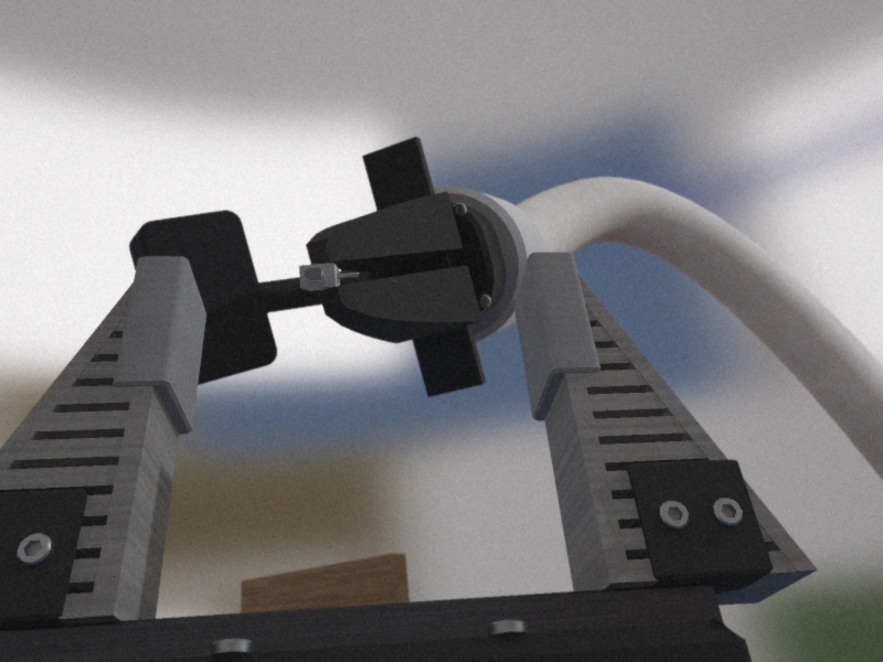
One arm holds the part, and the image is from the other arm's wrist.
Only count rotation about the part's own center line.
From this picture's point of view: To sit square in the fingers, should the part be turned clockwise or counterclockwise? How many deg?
Counterclockwise, 10.8 degrees
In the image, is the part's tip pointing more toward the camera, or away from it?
Toward
